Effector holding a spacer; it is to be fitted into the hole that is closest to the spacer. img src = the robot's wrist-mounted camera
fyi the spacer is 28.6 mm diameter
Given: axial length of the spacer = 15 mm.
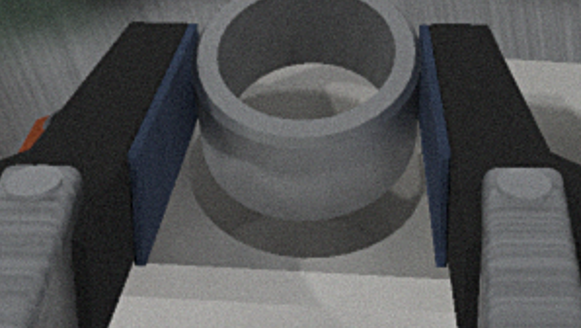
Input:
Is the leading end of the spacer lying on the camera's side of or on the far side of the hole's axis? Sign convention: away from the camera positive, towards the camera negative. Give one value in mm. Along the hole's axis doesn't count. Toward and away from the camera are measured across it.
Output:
3
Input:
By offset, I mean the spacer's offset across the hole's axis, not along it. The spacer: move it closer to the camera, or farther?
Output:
Closer
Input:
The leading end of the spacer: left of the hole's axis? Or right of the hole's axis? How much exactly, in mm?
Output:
0 mm
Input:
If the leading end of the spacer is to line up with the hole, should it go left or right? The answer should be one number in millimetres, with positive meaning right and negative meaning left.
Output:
0
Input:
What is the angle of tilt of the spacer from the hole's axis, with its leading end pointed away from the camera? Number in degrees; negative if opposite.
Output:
10
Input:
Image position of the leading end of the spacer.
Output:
[310, 125]
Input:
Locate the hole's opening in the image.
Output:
[308, 162]
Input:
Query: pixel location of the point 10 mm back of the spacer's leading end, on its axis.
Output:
[307, 74]
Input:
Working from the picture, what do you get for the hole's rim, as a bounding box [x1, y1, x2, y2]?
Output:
[188, 87, 425, 258]
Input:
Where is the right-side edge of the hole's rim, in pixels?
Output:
[425, 169]
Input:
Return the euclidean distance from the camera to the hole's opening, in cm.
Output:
12.5 cm
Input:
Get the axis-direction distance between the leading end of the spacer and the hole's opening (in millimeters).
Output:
4 mm
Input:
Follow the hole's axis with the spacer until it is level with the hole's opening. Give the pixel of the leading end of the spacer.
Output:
[308, 149]
